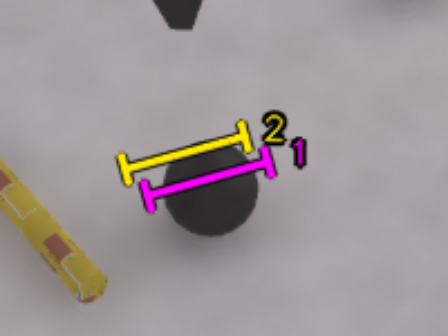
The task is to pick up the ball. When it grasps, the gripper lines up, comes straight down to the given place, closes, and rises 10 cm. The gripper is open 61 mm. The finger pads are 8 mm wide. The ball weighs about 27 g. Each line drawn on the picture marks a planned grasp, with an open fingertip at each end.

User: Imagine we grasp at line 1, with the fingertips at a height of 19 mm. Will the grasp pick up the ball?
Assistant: Yes.
